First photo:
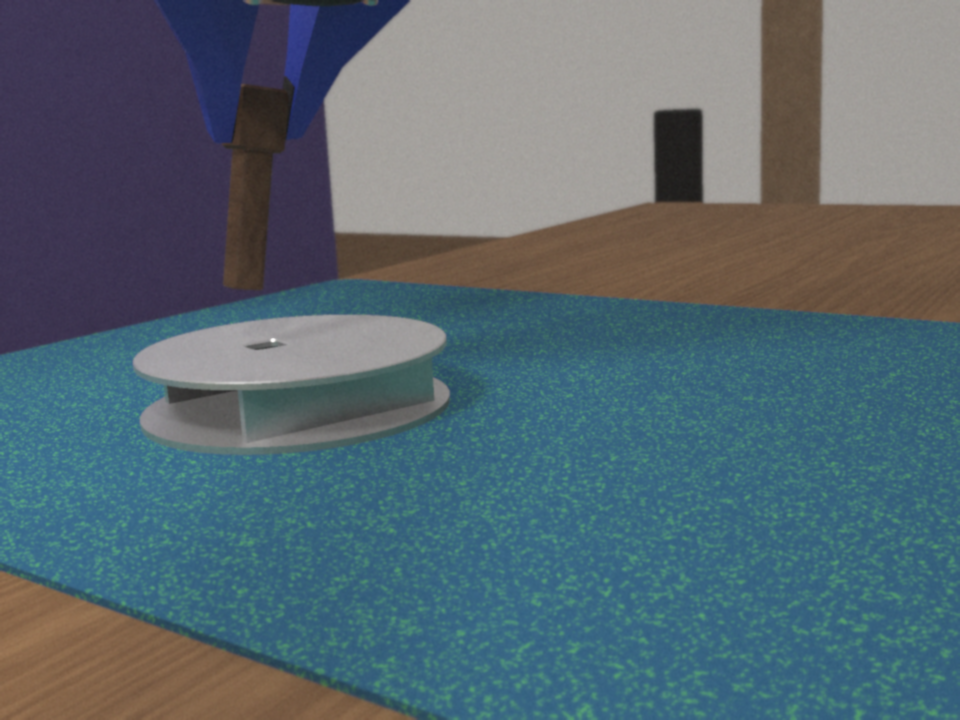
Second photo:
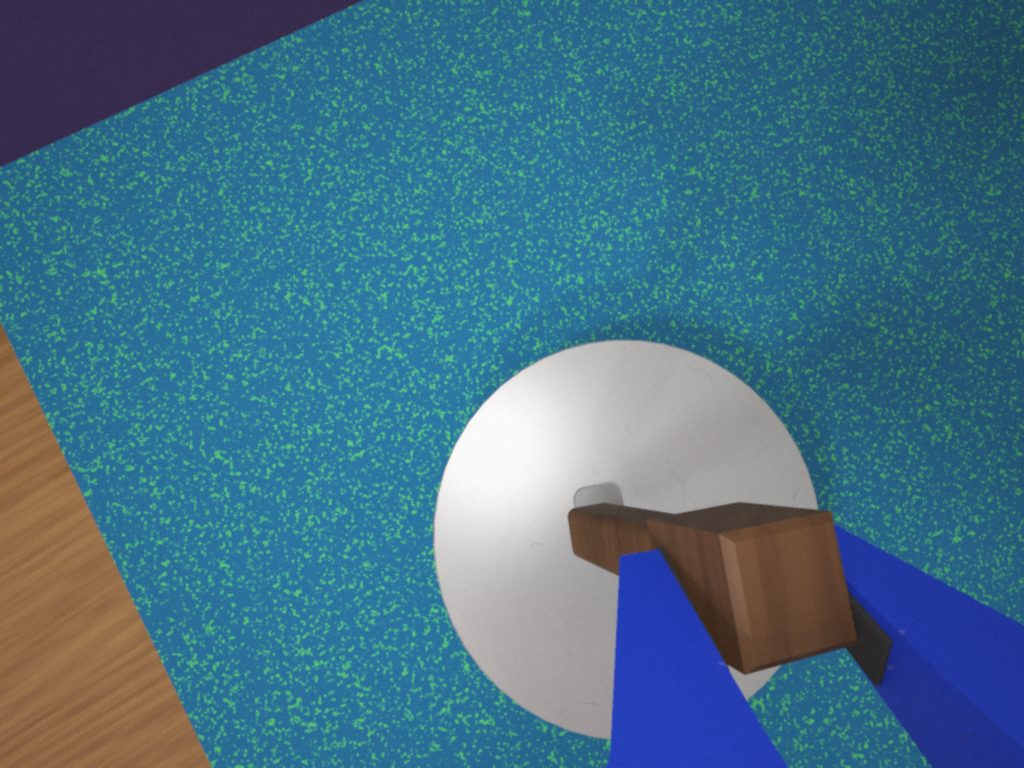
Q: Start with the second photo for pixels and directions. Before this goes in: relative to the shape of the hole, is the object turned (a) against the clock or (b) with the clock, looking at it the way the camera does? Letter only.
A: b
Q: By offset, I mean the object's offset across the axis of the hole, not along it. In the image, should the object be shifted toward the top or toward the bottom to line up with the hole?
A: Toward the top
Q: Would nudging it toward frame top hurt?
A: No
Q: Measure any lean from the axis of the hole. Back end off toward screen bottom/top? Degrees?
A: Toward screen top, 2°
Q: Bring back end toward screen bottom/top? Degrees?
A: Toward screen bottom, 2°
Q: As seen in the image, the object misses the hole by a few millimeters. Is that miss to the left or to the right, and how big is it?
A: To the left, 6.0 mm
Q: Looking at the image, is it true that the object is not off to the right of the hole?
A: Yes
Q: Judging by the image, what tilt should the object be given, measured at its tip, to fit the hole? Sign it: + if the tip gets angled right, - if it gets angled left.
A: 10°
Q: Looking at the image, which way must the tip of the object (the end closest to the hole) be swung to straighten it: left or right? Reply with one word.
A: right
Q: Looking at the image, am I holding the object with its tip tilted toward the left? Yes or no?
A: Yes
